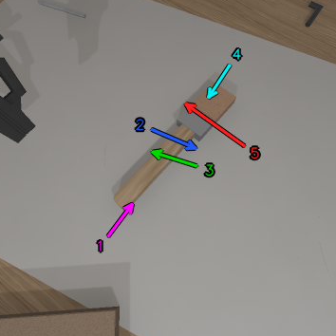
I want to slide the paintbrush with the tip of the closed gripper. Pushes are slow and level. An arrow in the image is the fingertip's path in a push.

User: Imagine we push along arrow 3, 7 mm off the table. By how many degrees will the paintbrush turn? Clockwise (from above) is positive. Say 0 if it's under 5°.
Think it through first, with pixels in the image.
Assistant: The push goes from (196, 165) to (153, 152).
In the image, it goes mostly left.
The center of mass is at (183, 135).
The push's line passes below the center of mass.
Pushing left, below the center of mass, turns it clockwise.
Answer: 22
